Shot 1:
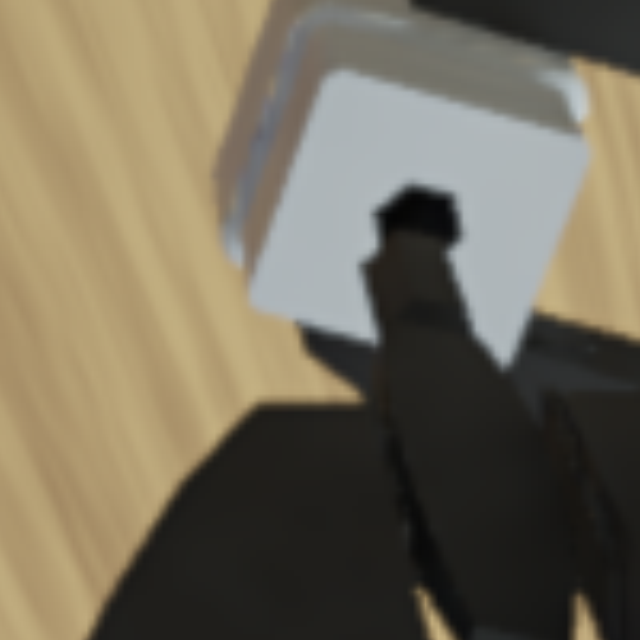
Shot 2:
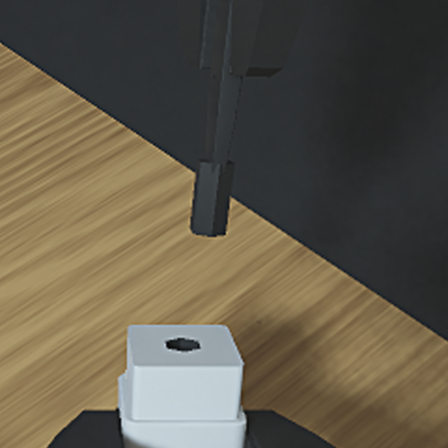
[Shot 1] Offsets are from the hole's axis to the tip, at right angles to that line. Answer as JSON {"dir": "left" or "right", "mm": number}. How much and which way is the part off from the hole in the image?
{"dir": "left", "mm": 1.6}
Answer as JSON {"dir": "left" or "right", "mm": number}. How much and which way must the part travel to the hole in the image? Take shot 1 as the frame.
{"dir": "right", "mm": 1.6}
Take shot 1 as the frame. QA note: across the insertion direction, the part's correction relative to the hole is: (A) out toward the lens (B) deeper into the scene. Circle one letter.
B
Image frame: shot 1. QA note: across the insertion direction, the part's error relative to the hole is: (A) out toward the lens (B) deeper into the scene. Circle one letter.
A
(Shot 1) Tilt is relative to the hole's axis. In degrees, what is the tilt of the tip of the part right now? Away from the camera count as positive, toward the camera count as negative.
+3°
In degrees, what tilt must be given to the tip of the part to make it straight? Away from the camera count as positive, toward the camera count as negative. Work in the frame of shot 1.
-3°
